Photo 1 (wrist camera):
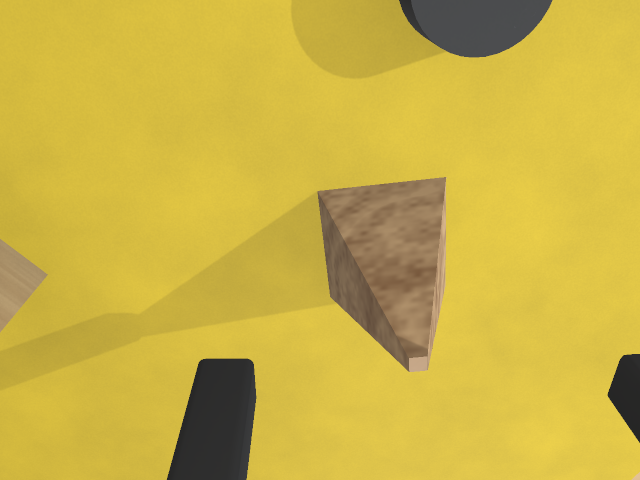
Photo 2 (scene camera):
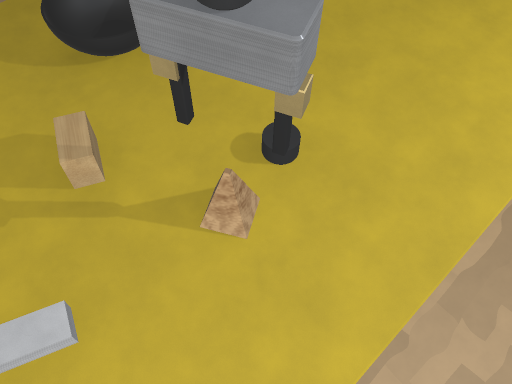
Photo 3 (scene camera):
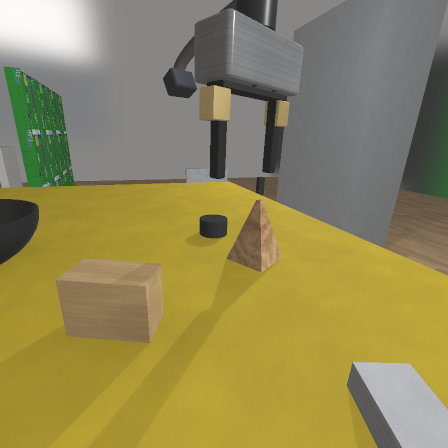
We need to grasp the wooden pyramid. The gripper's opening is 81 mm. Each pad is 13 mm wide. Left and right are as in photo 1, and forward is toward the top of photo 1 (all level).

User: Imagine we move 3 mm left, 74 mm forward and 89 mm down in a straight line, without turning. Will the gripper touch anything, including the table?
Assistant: Yes
